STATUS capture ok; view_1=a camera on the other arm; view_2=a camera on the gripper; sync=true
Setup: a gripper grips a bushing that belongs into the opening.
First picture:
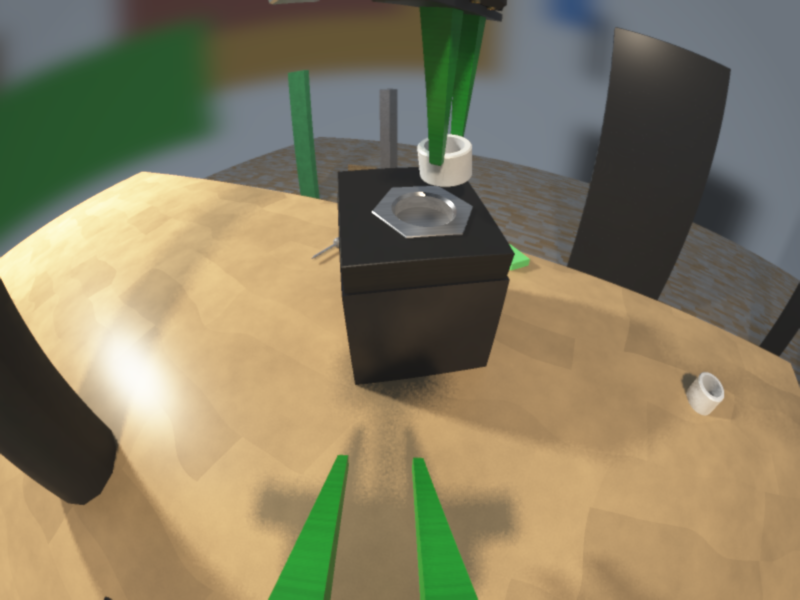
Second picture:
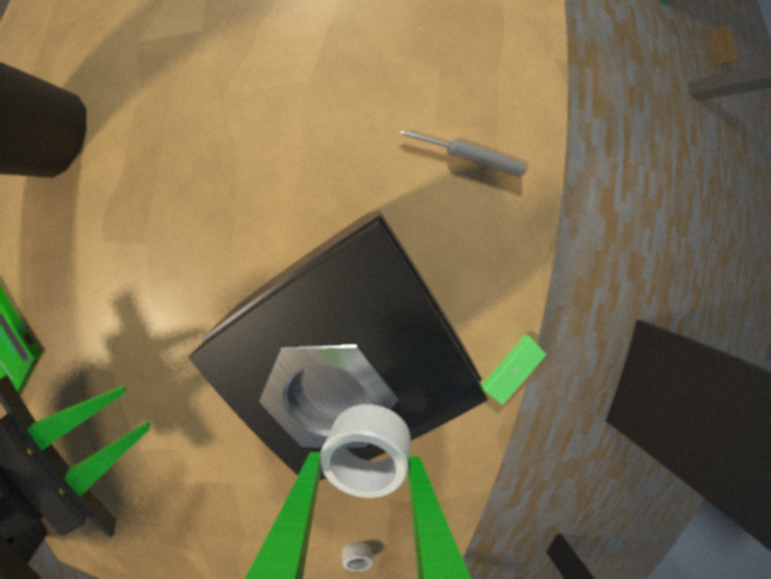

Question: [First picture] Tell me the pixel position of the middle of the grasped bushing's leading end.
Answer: x=446, y=172
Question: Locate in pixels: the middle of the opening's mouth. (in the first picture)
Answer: x=424, y=208
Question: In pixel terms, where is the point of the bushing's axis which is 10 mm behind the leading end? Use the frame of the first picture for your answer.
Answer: x=445, y=158
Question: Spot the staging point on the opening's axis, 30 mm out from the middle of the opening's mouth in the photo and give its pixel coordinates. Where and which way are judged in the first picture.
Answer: x=428, y=162
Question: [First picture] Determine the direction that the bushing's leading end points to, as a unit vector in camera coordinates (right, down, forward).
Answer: [0.13, 0.60, 0.79]
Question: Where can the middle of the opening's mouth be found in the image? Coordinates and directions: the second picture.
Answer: x=325, y=402
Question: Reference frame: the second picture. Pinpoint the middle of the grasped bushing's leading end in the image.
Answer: x=370, y=438
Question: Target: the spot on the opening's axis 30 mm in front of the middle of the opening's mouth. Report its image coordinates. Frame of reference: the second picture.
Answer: x=315, y=448
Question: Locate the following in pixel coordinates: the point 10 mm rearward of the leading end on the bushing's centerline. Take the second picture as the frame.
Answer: x=366, y=452
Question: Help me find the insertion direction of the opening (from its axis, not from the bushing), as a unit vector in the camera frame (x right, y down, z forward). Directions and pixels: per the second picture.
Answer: [-0.02, -0.28, 0.96]
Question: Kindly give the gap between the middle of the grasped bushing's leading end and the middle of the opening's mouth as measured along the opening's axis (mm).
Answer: 16.7
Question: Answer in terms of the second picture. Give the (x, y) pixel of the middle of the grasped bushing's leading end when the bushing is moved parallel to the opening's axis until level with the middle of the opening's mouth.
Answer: x=371, y=413
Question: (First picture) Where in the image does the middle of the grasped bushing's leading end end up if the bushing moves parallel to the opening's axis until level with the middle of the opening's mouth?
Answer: x=443, y=195
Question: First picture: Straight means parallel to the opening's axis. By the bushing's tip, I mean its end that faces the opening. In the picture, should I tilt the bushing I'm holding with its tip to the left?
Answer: Yes
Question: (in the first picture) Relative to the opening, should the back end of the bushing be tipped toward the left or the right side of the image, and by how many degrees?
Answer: Toward the right side, 8 degrees
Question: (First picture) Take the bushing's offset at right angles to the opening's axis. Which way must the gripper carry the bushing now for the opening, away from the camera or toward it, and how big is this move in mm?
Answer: Toward the camera, 17.4 mm.
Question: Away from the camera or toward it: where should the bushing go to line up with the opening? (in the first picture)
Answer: Toward it
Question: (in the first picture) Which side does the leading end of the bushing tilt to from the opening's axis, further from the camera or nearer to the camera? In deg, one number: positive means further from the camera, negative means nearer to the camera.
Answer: 5
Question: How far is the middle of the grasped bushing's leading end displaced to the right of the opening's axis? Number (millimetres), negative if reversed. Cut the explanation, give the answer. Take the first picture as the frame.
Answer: 10.7
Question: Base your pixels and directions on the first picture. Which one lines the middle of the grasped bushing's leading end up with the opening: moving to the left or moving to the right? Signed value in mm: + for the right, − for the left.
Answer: -10.7
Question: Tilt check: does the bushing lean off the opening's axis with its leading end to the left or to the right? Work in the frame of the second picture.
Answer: right
